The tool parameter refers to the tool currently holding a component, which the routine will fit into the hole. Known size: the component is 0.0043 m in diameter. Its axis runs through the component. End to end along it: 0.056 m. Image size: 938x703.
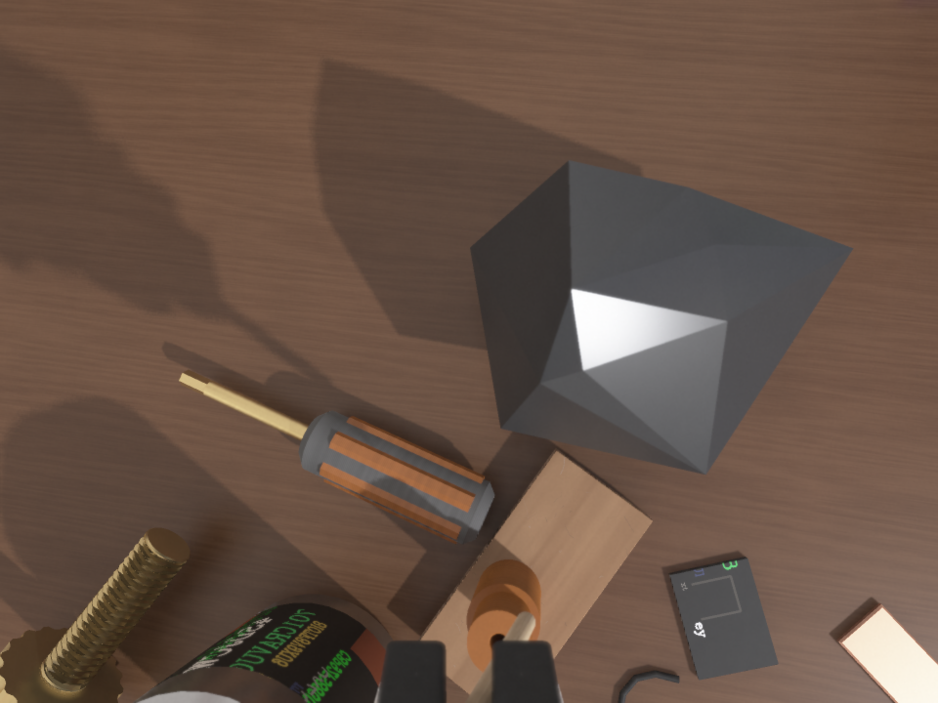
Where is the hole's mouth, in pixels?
(498, 643)
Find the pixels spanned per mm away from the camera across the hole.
4.3
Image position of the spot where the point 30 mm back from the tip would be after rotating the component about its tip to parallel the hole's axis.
(521, 678)
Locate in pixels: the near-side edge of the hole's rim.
(500, 634)
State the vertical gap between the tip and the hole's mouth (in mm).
9.1 mm
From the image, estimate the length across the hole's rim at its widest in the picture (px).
20 px
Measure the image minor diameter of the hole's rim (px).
19 px
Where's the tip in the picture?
(526, 620)
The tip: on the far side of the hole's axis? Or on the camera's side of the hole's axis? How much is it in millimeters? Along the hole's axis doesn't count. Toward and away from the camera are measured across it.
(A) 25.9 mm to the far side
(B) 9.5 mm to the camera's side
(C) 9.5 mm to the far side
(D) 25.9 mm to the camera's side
B
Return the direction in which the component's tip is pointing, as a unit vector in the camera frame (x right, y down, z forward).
[0.27, 0.08, 0.96]
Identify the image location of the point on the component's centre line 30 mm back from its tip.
(495, 676)
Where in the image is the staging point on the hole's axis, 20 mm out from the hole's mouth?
(491, 680)
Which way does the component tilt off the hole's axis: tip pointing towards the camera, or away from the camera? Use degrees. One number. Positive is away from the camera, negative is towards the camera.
-2
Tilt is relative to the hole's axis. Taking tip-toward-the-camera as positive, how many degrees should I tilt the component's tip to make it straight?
-2 degrees
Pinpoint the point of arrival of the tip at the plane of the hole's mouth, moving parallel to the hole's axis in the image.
(527, 607)
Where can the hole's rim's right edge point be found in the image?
(508, 645)
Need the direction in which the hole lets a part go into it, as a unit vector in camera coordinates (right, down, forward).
[0.12, 0.09, 0.99]
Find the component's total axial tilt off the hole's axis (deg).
9°
